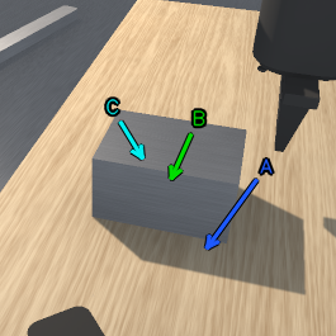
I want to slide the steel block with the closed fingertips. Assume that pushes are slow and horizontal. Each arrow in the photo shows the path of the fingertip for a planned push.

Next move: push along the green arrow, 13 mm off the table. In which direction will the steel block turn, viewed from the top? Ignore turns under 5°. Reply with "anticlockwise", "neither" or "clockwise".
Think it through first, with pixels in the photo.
The push goes from [190, 134] to [171, 177].
In the photo, it goes mostly down.
The center of mass is at [169, 173]. Projected to the push's height, it's at [168, 183].
The push's line passes through the center of mass.
Pushing down, through the center of mass, slides it with almost no turn.
Answer: neither
